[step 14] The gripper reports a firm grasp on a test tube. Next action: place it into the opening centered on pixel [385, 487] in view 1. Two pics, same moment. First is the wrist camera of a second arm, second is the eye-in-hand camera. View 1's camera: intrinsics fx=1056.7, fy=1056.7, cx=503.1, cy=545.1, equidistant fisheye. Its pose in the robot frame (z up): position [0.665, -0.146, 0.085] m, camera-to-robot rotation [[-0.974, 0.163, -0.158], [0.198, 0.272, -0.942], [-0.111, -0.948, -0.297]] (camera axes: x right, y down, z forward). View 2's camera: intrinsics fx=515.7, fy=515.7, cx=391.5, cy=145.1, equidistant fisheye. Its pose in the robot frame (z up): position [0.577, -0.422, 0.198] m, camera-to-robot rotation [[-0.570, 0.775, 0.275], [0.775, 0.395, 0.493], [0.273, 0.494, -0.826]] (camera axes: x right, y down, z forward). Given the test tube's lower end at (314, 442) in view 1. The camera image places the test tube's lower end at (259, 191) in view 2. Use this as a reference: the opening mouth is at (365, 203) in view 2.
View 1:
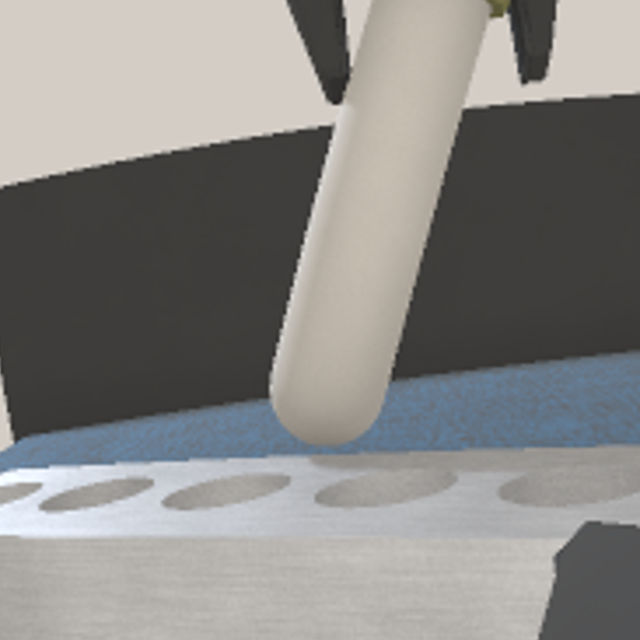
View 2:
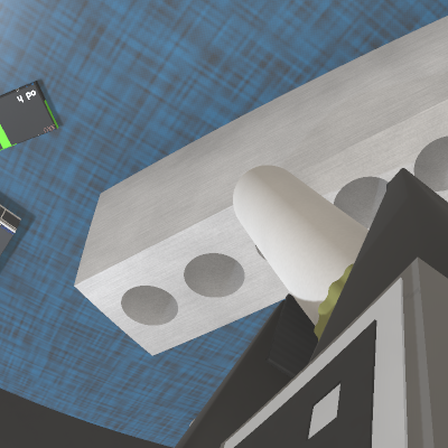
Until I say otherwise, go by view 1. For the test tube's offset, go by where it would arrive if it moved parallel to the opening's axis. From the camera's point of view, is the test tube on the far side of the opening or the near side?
The far side

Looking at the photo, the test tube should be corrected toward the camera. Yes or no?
Yes

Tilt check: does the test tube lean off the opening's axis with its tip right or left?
Left

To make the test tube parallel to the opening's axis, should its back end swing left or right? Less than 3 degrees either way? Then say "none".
Left
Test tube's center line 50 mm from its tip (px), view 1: (374, 208)
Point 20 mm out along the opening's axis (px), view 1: (369, 373)
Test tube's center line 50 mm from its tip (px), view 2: (305, 238)
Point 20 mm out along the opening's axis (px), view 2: (378, 236)
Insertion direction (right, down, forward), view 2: [-0.27, -0.49, 0.83]
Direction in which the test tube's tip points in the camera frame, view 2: [-0.48, -0.18, 0.86]
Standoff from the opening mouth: 2.3 mm
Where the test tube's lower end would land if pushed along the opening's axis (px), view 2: (259, 187)
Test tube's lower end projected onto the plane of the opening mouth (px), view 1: (315, 453)

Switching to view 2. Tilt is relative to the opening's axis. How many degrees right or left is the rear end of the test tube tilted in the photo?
15.5° right.

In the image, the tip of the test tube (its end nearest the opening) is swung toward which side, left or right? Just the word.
left
